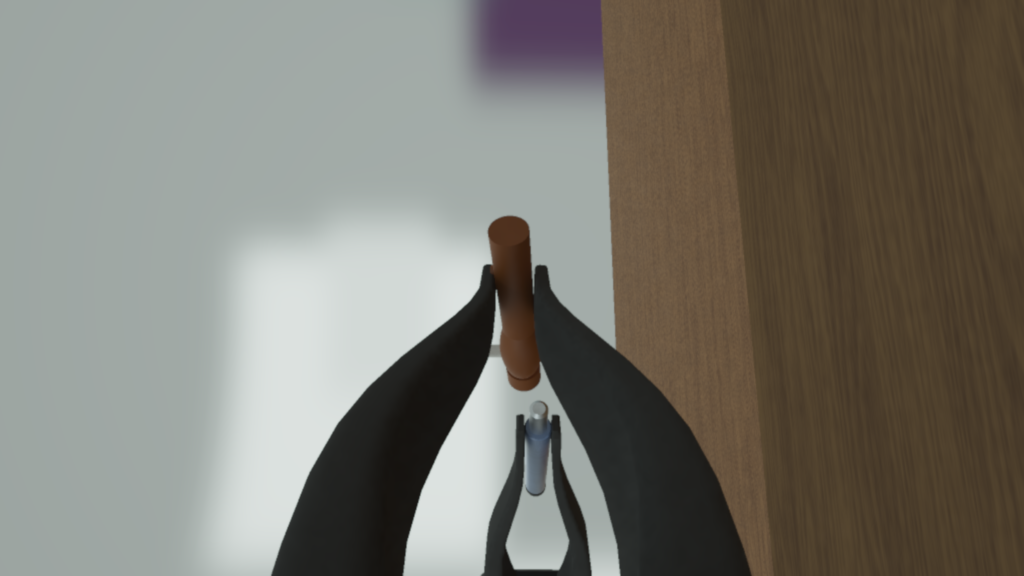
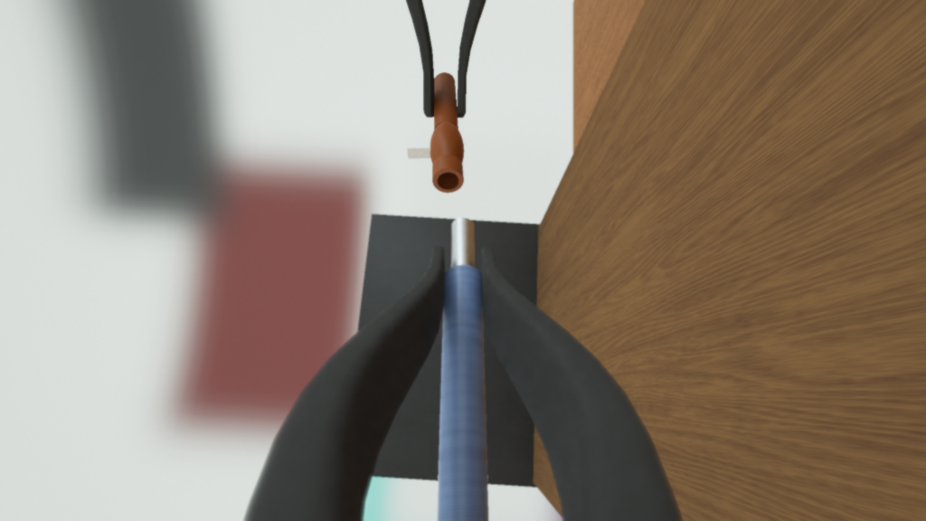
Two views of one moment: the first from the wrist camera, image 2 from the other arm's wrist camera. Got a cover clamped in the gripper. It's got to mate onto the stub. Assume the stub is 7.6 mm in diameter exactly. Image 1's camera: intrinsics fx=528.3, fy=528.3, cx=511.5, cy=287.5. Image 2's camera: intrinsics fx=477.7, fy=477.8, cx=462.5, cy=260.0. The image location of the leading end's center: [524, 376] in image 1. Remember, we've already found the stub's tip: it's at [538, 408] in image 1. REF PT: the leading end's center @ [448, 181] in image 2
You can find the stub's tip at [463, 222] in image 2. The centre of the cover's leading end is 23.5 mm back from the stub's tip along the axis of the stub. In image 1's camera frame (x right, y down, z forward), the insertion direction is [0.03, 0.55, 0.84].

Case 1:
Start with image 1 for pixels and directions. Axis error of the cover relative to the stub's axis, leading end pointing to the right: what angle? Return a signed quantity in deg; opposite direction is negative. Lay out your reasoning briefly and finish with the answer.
Leading end at [524, 376]
50 mm back along its center line: [515, 291]
If it were straight, that would be at [522, 303]
The difference has a component of 8.1 px to the left
At about 3.57 px/mm, that's 8.1 / 3.57 = 2.3 mm
Its rear end leans asin(2.3 / 50) = 3° that way, so its leading end points to the right
Final answer: 3
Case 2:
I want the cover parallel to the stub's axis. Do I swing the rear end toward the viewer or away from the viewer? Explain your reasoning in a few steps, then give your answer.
If it were straight, the cover would be seen about 24° from end-on
It's seen about 28° from end-on
Its rear end leans 28 - 24 = 4° away from the viewer, so its leading end points toward the viewer
Final answer: toward
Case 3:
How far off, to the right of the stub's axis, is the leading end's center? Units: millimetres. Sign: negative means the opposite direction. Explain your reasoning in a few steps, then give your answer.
Leading end at [524, 376], stub at [538, 408]
Gap along the axis ≈ 23.5 mm
Pushed straight on, it lands at [524, 401]
Its miss has a component of 14.4 px to the left
Scale that way ≈ 2.55 px/mm
Offset = 14.4 / 2.55 = 5.6 mm
Final answer: -5.6
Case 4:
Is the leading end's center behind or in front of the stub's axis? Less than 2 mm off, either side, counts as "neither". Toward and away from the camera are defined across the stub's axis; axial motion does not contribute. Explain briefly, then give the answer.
Image 1: leading end at [524, 376], stub at [538, 408]
Image 2: leading end at [448, 181], stub at [463, 222]
Let g be the gap along the axis, d the offset away from image 1's camera, and s the offset to the right in image 1
s ≈ -5.6 mm
In image 1 it looks 10.7 mm out along the axis: 0.35 g + 0.94 d + 0.04 s = 10.7
In image 2 it looks 15.5 mm out along the axis: 0.74 g - 0.67 d + 0.01 s = 15.5
Solving: g = 23.6 mm, d = 2.8 mm
Final answer: behind
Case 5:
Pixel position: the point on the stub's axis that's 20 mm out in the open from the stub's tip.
[539, 388]
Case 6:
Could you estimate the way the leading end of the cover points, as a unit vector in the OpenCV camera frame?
[0.07, 0.61, 0.79]
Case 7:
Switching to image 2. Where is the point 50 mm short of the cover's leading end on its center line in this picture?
[445, 110]
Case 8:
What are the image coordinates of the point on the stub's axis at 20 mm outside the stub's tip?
[463, 181]
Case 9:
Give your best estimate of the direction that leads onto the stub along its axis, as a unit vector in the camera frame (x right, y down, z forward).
[0.00, 0.79, -0.61]
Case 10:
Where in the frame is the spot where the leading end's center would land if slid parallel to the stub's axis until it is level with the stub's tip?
[446, 228]
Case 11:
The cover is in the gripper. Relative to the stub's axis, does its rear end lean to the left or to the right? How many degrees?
left, 2°
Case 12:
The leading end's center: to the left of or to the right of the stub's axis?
left
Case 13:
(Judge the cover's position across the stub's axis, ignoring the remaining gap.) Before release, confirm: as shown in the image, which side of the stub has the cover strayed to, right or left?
Left
